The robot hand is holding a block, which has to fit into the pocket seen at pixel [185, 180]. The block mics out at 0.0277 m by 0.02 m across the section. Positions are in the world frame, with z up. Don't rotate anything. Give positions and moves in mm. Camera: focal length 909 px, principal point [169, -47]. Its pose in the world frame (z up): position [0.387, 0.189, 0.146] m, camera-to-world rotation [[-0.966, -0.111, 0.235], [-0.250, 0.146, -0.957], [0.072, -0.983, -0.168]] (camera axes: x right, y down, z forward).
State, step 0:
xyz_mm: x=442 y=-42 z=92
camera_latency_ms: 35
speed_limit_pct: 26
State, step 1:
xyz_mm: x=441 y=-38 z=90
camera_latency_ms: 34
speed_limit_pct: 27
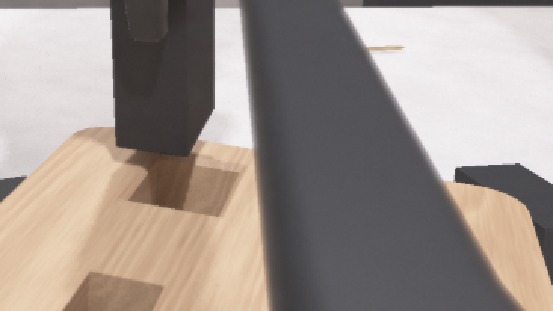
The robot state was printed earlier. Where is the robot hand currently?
x=441 y=-38 z=90

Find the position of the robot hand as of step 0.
x=442 y=-42 z=92
